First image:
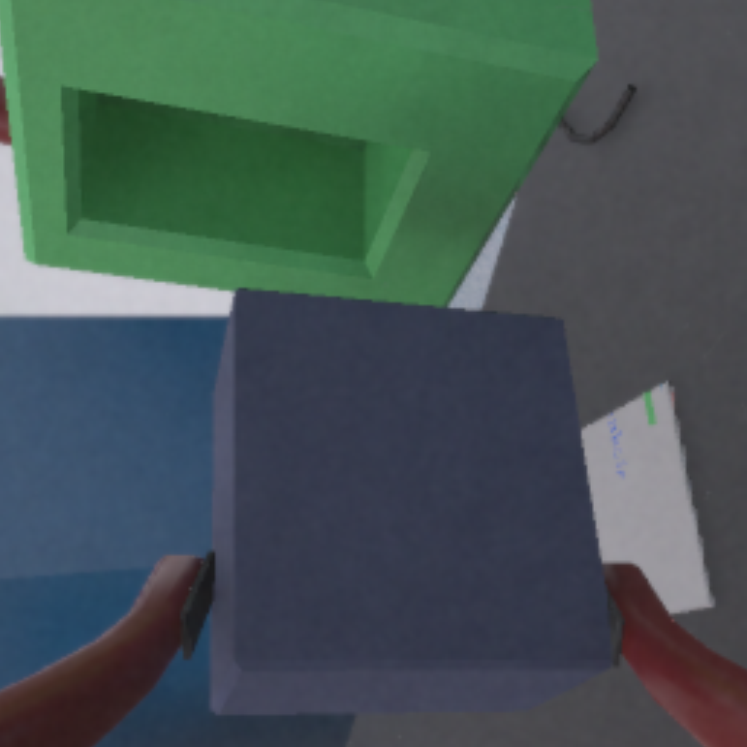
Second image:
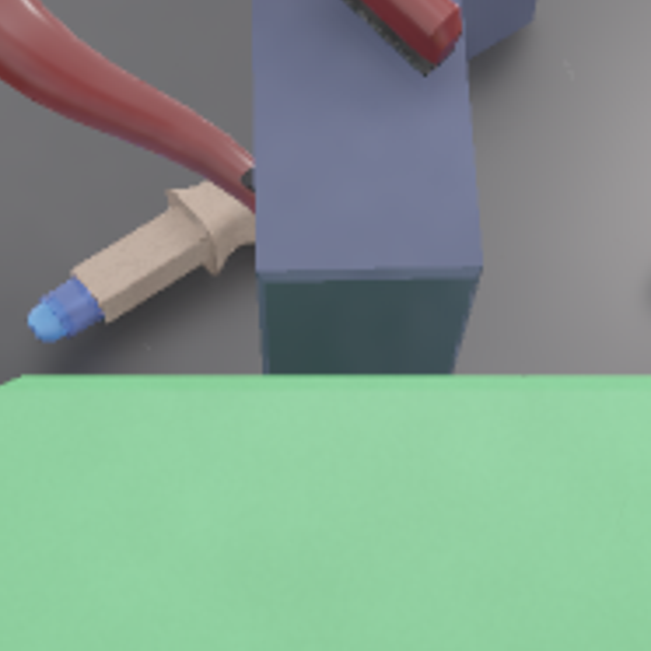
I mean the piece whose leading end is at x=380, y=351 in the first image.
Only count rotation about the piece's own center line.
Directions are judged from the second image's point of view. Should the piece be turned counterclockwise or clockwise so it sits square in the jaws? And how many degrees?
14° clockwise
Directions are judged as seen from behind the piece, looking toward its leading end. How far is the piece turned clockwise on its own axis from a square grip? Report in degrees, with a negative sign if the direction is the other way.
+14
